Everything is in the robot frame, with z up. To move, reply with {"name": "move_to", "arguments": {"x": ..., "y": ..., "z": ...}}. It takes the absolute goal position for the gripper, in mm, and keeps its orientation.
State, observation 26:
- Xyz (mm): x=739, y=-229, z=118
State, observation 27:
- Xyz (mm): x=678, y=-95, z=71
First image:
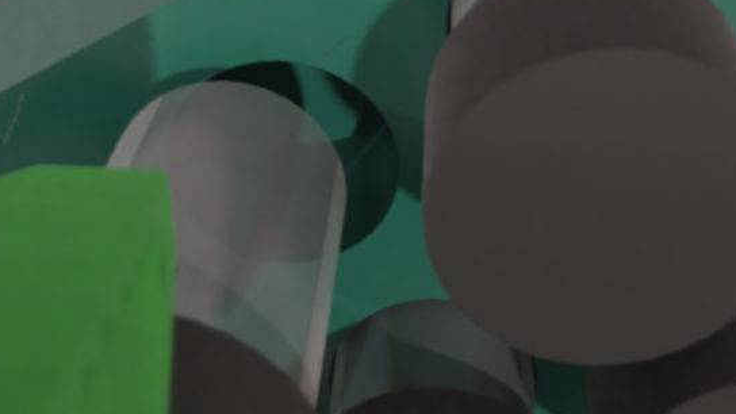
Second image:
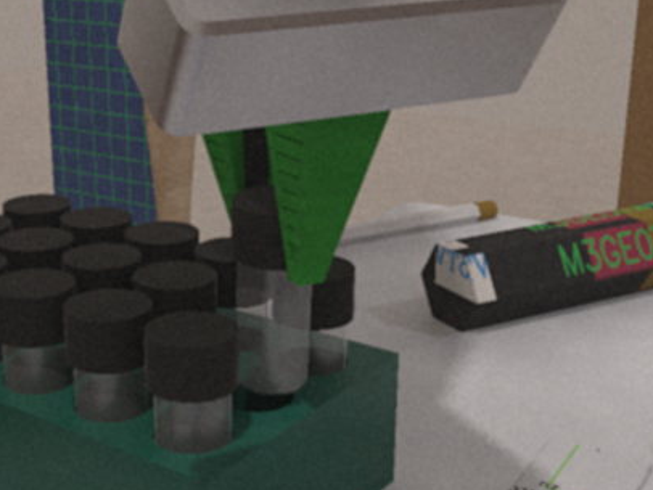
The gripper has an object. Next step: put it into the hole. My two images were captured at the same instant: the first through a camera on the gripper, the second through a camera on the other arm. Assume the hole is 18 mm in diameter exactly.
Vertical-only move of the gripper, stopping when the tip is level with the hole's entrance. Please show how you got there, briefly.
Now at x=678, y=-95, z=71
Move by x=0, y=0, z=-4
x: 678 + 0 = 678
y: -95 + 0 = -95
z: 71 - 4 = 67
Answer: {"name": "move_to", "arguments": {"x": 678, "y": -95, "z": 67}}
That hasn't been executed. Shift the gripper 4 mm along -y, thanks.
{"name": "move_to", "arguments": {"x": 678, "y": -99, "z": 71}}
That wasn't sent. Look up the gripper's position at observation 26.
x=739, y=-229, z=118
